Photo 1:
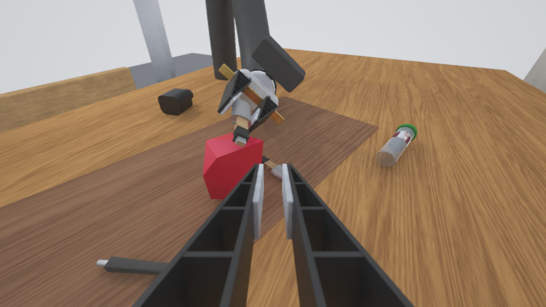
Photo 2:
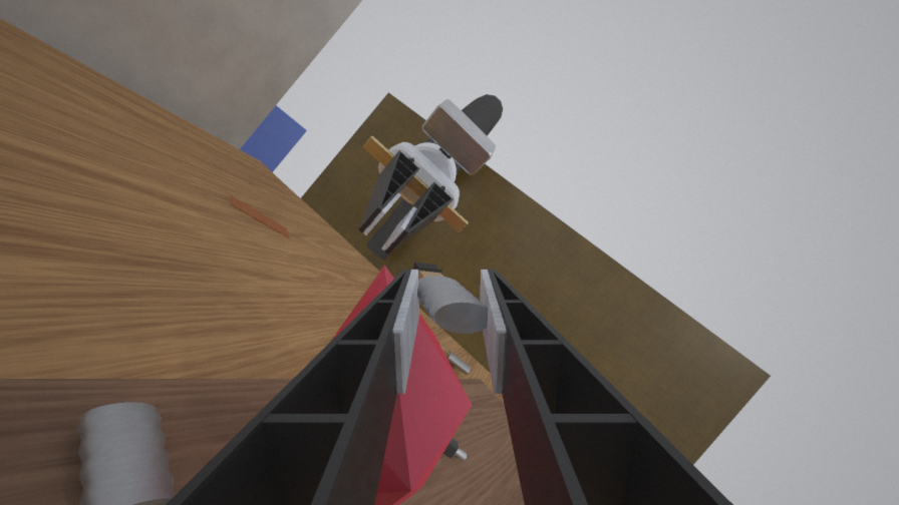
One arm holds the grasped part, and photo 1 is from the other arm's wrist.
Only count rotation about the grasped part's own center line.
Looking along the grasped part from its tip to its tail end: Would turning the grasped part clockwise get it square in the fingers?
yes

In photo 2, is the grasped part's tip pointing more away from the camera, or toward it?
away

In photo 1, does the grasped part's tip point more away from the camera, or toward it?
toward

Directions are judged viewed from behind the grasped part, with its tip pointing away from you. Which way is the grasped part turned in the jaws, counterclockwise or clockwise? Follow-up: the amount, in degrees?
10 deg clockwise
